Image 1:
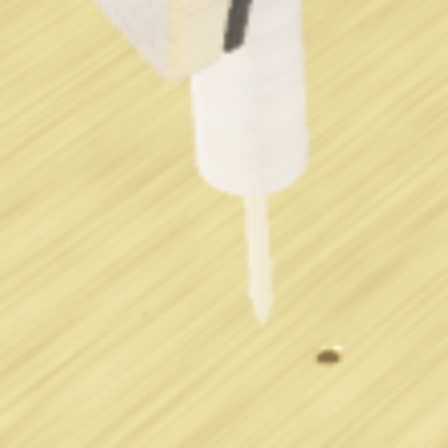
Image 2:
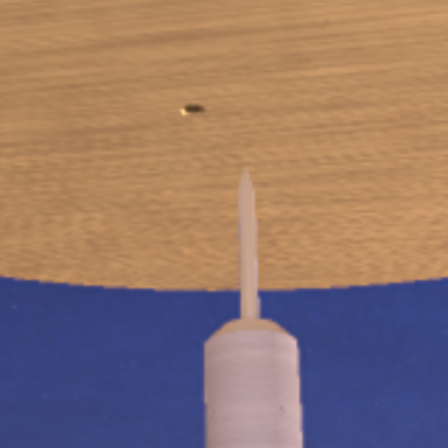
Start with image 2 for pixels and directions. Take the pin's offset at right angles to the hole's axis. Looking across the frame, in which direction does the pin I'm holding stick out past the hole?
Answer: To the right.
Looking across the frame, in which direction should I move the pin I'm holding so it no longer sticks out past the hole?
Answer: To the left.
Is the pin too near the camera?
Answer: No
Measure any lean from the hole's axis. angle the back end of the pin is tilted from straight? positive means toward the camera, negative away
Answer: +7°
